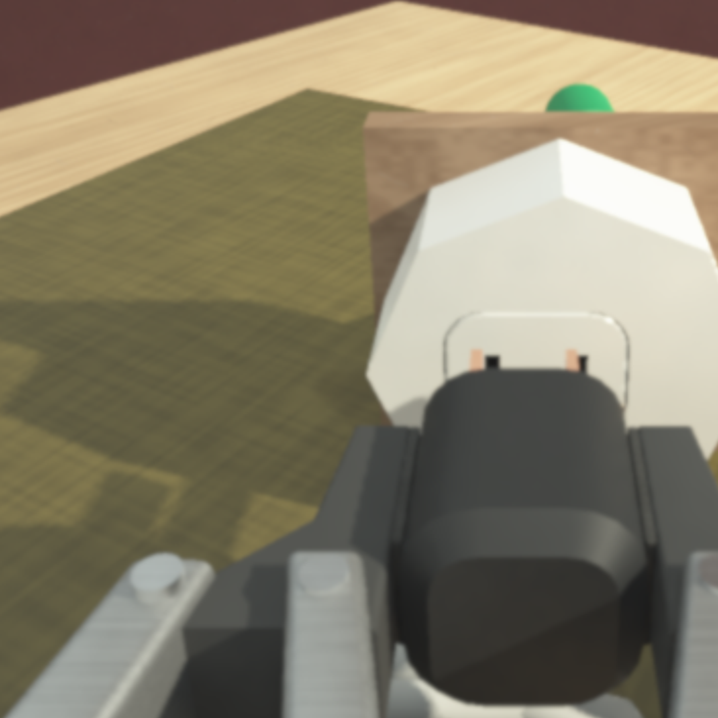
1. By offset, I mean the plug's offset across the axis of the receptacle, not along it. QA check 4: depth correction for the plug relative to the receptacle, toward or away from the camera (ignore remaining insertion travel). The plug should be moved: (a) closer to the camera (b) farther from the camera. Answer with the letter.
b
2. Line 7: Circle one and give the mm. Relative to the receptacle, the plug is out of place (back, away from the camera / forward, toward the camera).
Forward, toward the camera, 7.0 mm
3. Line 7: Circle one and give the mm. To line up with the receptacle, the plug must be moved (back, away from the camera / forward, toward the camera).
Back, away from the camera, 7.0 mm
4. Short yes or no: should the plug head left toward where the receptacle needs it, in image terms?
No
